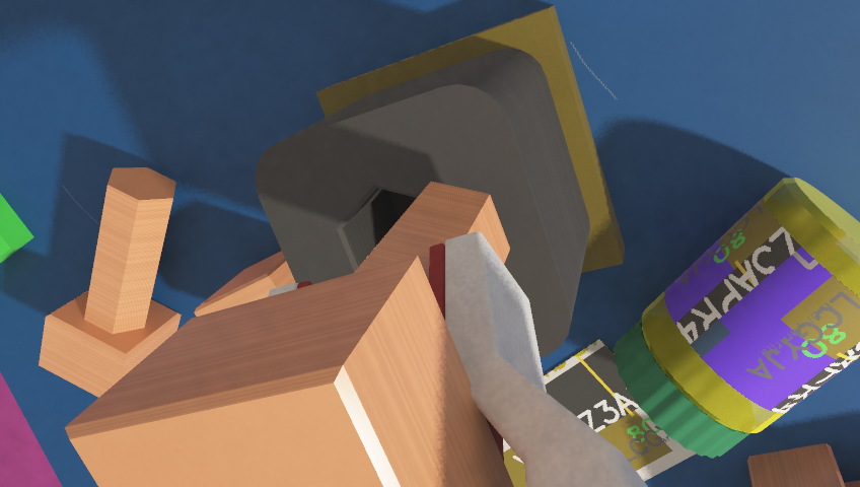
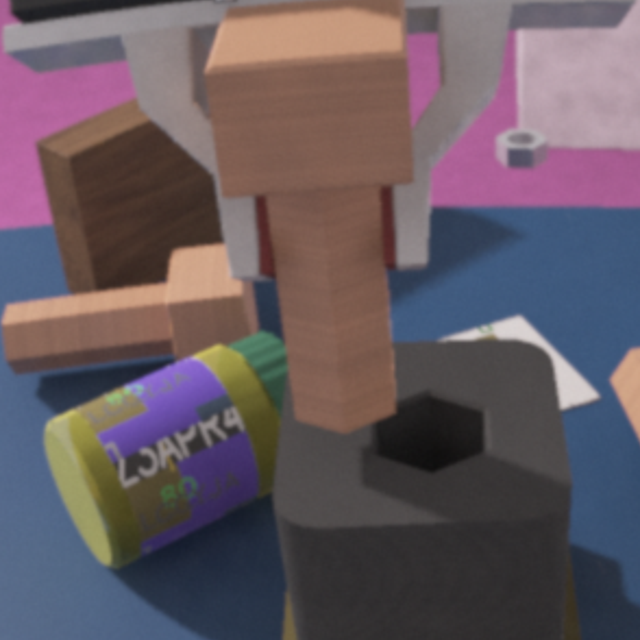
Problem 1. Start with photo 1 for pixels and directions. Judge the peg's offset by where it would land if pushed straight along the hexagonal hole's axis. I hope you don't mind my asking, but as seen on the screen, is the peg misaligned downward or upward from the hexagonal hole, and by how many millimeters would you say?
Upward, 9 mm
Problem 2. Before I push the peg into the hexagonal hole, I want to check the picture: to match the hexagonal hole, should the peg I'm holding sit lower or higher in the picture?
lower
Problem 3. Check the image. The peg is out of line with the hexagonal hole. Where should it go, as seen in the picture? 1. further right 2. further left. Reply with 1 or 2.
2
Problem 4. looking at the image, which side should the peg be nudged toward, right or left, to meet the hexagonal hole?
left
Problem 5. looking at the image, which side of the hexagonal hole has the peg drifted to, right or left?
right
